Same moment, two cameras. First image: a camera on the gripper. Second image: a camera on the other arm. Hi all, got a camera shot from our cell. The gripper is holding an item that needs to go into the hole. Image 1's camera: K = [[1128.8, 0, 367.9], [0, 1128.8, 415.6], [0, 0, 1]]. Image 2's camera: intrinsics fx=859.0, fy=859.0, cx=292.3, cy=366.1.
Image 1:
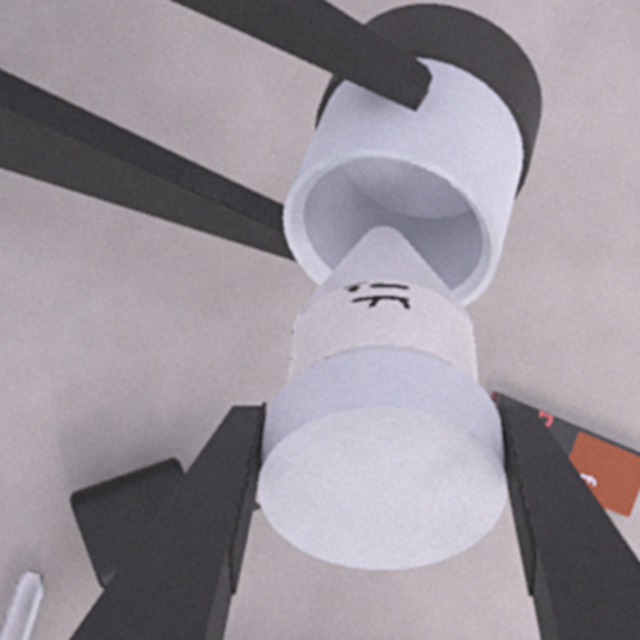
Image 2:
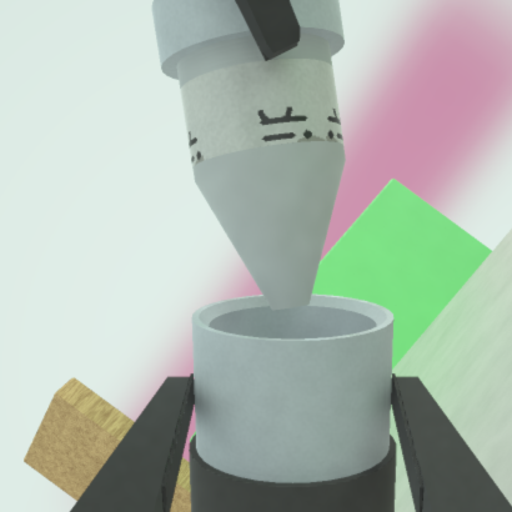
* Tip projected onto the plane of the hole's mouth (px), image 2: (290, 315)

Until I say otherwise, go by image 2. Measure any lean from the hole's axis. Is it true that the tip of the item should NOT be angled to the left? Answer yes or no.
no

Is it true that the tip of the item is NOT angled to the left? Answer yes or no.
yes
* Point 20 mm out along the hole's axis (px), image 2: (292, 210)
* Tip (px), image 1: (383, 243)
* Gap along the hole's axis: 2 mm
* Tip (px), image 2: (290, 307)
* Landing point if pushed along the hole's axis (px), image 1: (385, 236)

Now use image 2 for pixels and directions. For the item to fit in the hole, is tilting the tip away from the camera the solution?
Yes
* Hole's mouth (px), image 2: (292, 314)
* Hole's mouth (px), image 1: (389, 240)
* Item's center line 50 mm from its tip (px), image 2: (250, 41)
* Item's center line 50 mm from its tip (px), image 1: (382, 453)

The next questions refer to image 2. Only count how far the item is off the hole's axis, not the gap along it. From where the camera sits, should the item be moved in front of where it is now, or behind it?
behind

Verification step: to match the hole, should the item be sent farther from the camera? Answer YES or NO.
YES
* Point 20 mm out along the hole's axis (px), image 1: (362, 320)
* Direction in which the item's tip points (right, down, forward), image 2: [0.15, 0.98, 0.10]

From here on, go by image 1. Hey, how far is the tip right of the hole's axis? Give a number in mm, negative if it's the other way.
-1
